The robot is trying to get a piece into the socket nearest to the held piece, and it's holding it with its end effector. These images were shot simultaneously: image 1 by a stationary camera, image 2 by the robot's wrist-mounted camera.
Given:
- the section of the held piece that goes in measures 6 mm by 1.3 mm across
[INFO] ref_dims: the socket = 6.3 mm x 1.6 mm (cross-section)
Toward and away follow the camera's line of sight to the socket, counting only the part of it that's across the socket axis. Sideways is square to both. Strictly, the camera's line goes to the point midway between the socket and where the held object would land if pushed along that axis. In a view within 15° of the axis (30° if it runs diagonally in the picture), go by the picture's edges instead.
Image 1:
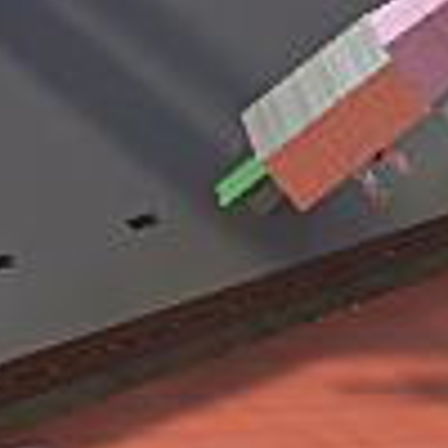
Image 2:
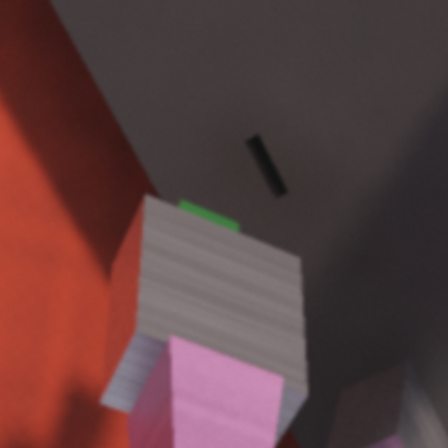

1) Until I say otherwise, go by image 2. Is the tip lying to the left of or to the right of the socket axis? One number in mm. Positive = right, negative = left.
-2.4

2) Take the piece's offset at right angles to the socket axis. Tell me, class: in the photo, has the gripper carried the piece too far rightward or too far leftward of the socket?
It has carried it too far leftward.

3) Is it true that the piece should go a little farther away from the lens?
No

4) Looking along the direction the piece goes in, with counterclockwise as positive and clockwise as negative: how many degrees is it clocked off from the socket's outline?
34°

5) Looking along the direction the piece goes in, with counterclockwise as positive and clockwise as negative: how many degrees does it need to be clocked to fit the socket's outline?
-34°

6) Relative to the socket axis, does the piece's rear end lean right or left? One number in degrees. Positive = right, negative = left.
16

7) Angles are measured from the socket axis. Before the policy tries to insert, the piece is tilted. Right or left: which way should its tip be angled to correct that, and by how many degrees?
Right, 16 degrees

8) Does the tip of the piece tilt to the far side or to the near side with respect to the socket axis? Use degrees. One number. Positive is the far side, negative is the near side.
-10

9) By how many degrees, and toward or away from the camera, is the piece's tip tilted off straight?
10 degrees, toward the camera.

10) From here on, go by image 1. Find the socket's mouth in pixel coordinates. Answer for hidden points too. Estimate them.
(143, 221)

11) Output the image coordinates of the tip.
(223, 200)

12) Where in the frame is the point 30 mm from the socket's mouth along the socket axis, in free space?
(312, 61)

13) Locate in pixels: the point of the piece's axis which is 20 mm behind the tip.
(358, 93)

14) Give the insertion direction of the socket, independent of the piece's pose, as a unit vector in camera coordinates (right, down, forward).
[-0.69, 0.57, 0.44]

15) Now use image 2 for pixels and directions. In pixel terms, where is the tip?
(207, 216)

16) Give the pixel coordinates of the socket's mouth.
(266, 167)

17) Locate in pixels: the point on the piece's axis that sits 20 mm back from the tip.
(204, 352)

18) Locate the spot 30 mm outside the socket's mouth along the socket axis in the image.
(213, 261)

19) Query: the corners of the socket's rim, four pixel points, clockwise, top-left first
(244, 141), (258, 133), (289, 192), (275, 200)

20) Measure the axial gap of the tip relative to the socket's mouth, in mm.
10.3 mm

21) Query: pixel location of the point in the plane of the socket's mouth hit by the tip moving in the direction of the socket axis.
(225, 187)

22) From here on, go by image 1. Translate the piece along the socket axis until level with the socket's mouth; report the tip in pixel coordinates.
(166, 253)
